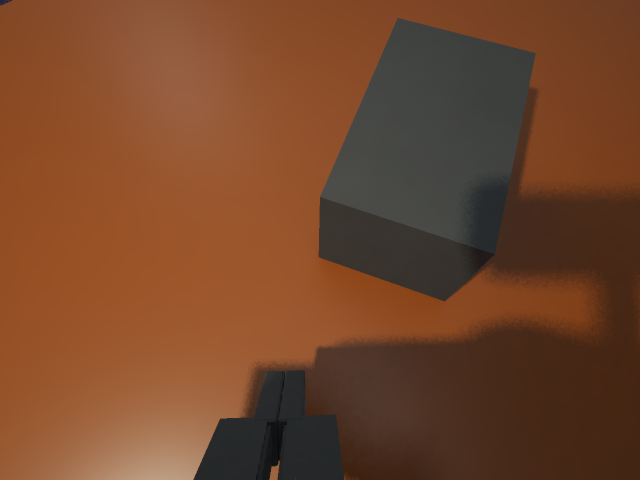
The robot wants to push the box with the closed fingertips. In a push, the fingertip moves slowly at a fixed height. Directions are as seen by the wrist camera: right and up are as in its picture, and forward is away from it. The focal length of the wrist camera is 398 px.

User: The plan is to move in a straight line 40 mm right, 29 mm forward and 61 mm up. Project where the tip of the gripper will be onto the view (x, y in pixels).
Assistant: (384, 218)

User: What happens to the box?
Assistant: It slides along with almost no turn.
